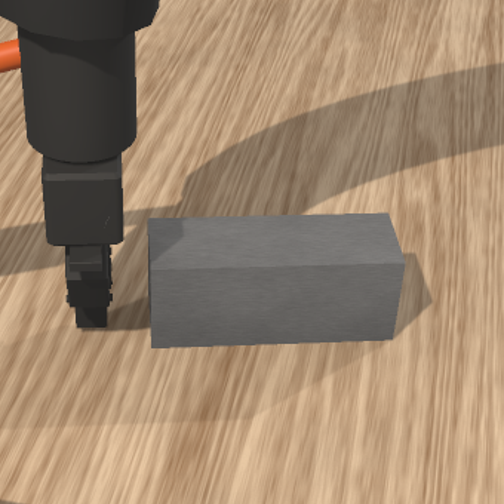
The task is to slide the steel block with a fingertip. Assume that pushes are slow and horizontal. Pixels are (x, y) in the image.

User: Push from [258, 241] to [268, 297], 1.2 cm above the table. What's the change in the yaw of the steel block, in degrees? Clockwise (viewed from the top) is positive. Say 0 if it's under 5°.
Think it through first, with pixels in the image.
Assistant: In the image, it goes mostly down.
The center of mass is at [271, 279]. Projected to the push's height, it's at [269, 301].
The push's line passes through the center of mass.
Pushing down, through the center of mass, slides it with almost no turn.
Answer: 0
